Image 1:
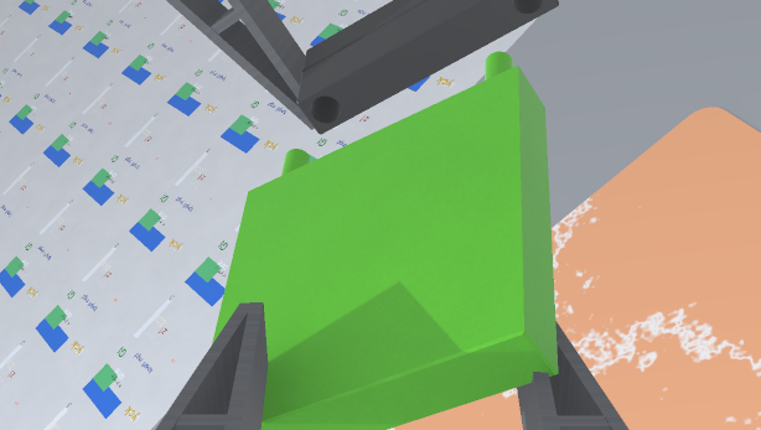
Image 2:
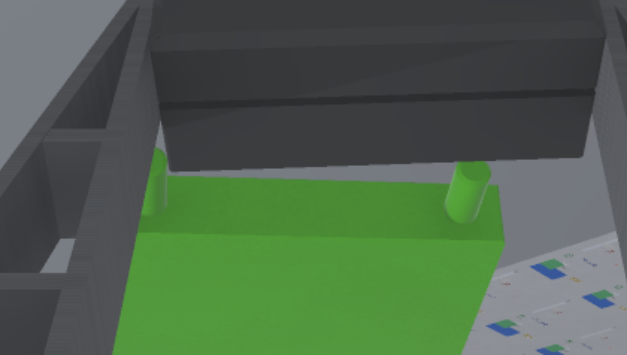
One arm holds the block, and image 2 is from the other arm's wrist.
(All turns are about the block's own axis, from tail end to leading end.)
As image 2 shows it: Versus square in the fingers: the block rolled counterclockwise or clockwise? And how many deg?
32° clockwise
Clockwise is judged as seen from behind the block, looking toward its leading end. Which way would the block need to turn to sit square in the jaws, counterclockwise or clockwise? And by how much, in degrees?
32° clockwise
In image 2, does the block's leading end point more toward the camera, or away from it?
Toward
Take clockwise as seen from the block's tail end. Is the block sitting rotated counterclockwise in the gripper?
Yes
